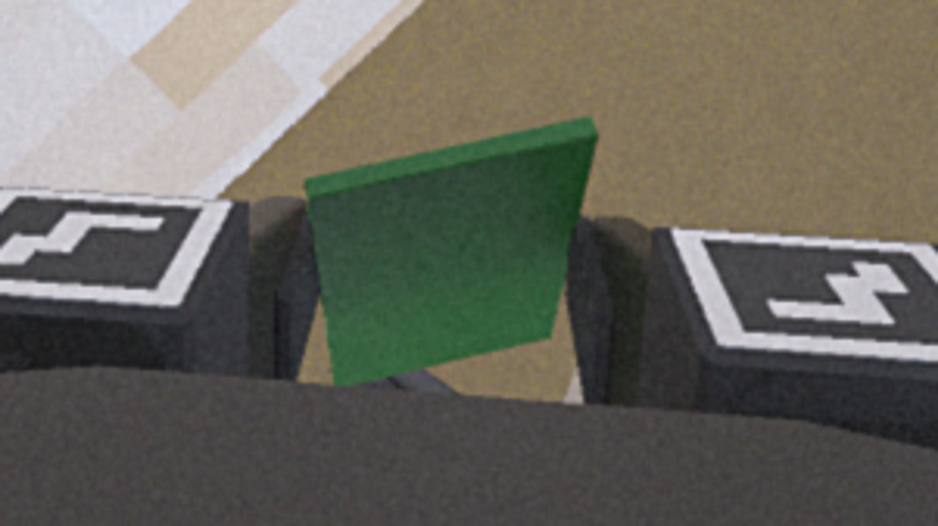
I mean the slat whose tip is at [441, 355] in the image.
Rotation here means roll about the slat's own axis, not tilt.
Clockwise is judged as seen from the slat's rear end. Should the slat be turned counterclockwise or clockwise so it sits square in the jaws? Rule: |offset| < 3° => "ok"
clockwise
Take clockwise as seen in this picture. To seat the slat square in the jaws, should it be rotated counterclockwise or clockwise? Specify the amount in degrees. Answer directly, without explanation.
18.2° clockwise
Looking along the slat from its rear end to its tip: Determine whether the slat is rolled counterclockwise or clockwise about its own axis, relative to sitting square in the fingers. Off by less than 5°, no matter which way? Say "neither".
counterclockwise
